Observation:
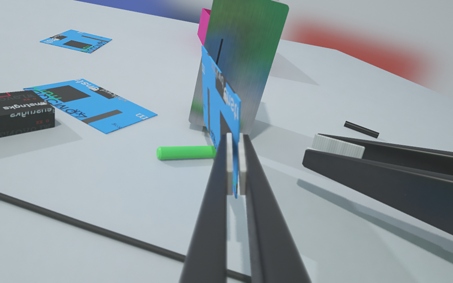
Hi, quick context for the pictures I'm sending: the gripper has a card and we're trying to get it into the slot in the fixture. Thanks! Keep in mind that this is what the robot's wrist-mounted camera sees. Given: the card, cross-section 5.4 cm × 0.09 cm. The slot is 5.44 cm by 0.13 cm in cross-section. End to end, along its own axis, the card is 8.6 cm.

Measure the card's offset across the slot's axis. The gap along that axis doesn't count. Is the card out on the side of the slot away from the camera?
Yes

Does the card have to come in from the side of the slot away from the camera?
Yes

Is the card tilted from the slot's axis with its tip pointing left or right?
left

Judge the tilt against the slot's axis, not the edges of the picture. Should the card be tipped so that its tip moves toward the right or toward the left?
Its tip should move toward the right.

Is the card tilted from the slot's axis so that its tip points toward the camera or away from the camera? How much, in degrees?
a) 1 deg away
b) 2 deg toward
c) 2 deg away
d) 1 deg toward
b

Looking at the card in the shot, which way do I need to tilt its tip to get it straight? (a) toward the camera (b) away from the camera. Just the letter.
b

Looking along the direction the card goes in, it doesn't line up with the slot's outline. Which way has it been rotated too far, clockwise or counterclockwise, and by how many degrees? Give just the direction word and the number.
counterclockwise 14
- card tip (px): [203, 85]
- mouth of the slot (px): [213, 76]
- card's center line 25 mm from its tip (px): [210, 100]
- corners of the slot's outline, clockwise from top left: [221, 40], [223, 40], [206, 110], [205, 109]
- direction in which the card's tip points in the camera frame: [-0.25, -0.52, 0.82]

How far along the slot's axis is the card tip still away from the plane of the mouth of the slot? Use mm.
Unclear at this size: probably 1 to 25 mm. A closer look would settle it.
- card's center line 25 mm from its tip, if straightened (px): [200, 97]
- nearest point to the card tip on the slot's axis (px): [212, 82]
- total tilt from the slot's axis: 15 deg
